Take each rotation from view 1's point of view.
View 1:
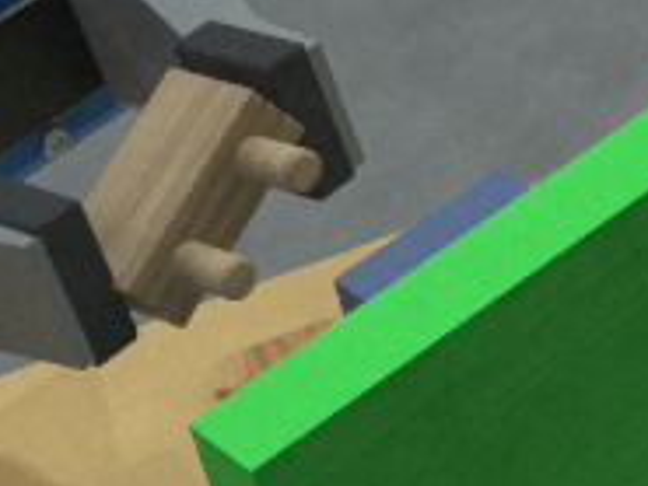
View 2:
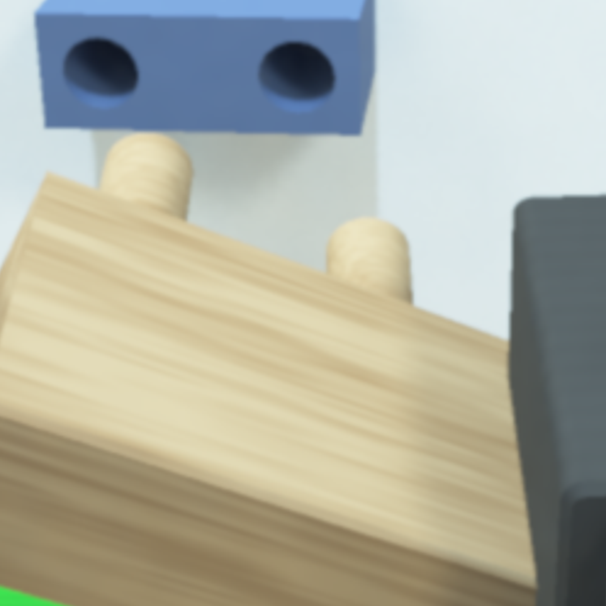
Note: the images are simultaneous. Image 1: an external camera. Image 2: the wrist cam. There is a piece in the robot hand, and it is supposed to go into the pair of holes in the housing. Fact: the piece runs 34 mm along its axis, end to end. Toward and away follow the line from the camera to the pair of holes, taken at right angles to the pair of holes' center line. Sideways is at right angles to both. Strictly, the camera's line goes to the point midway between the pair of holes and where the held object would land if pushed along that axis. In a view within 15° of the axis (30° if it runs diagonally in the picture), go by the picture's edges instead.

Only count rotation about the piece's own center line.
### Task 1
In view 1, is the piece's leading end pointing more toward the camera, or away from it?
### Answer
Toward
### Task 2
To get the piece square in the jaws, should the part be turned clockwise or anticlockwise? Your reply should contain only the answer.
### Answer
Clockwise
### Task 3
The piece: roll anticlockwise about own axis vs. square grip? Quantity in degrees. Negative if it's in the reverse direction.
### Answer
+27.6
